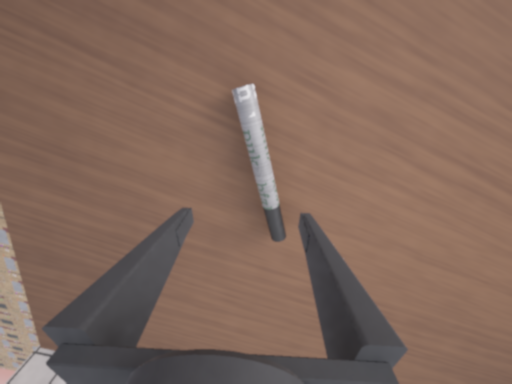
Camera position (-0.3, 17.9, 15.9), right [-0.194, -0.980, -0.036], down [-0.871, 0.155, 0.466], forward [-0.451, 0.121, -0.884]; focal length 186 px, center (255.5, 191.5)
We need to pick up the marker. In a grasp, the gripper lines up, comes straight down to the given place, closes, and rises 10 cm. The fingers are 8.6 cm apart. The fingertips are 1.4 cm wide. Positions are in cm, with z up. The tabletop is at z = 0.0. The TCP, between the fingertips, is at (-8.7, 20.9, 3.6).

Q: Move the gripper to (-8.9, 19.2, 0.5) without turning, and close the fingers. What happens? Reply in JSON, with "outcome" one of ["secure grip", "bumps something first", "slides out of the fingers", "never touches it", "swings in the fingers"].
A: {"outcome": "secure grip"}

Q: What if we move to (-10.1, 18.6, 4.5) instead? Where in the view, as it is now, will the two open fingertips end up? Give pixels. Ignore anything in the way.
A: (221, 232) and (331, 237)

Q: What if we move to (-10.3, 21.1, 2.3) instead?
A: (201, 221) and (295, 225)

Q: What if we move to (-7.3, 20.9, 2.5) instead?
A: (191, 193) and (295, 198)

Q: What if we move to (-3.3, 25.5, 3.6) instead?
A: (106, 163) and (226, 167)

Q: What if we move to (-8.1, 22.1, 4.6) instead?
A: (171, 218) and (284, 223)

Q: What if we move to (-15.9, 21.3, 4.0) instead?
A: (212, 277) and (301, 282)

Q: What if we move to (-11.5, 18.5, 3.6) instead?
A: (230, 237) and (330, 242)

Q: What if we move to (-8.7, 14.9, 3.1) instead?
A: (265, 200) and (373, 205)
